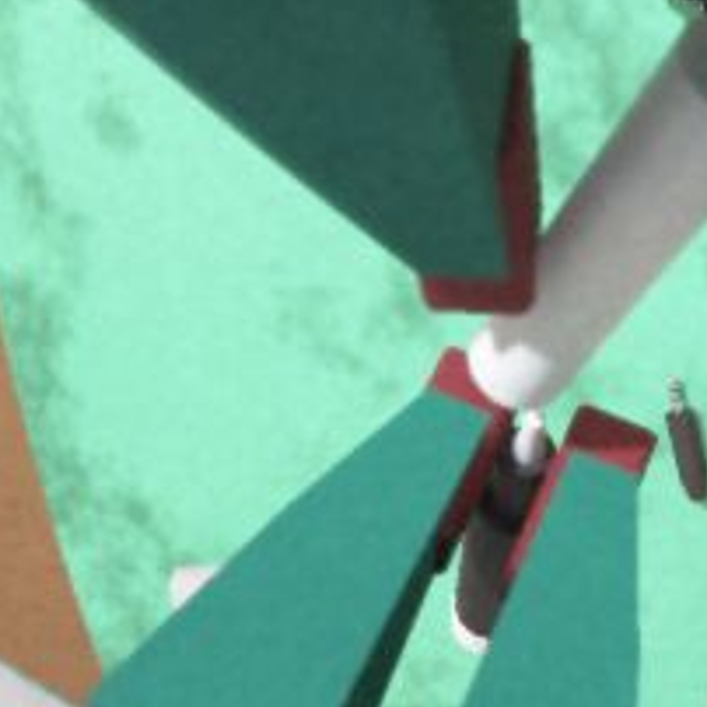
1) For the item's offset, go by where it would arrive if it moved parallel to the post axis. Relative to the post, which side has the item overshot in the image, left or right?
Left

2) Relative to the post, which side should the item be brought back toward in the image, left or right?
Right

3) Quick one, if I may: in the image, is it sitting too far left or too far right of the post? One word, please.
left

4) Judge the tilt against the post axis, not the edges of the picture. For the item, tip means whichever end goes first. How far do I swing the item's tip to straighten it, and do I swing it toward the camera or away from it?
3°, away from the camera

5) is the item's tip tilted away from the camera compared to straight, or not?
no

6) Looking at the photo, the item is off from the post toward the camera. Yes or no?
No

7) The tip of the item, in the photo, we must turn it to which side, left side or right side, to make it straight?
right

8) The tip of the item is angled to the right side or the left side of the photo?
It is angled to the left side.
